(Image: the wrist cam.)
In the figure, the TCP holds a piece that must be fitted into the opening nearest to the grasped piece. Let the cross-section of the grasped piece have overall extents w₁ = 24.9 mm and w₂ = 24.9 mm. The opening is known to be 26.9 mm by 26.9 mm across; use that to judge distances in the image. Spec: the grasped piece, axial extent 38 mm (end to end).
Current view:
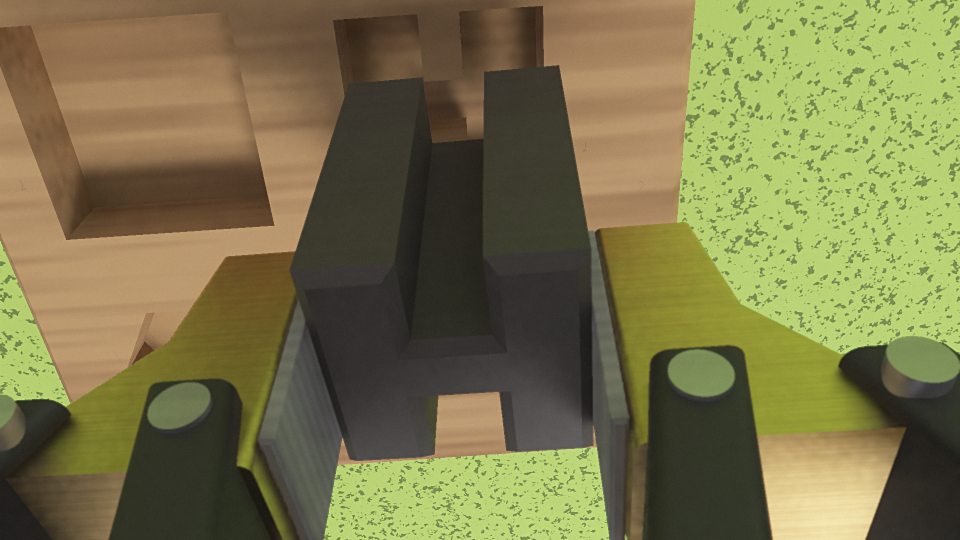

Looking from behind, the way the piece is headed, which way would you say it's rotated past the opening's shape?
Counterclockwise.
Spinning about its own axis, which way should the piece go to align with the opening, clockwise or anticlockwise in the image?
It should go clockwise.
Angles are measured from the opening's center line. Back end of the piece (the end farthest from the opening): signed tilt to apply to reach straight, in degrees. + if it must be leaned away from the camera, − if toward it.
-7°
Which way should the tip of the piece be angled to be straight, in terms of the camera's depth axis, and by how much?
Away from the camera, 7°
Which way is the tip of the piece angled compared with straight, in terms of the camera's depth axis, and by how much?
Toward the camera, 7°
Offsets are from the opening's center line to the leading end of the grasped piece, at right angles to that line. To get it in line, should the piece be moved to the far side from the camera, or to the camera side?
To the camera side, 3.1 mm.
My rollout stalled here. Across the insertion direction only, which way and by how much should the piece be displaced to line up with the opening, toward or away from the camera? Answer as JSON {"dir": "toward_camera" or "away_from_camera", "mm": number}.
{"dir": "toward_camera", "mm": 3.1}
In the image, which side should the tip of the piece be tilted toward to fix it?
Left
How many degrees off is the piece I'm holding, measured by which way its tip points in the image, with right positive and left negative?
3°
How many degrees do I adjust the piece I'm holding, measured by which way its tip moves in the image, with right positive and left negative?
-3°
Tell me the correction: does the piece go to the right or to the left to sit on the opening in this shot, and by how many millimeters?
To the left, 2.3 millimeters
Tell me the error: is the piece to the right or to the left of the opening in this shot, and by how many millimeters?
To the right, 2.3 millimeters
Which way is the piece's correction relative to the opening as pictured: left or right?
Left
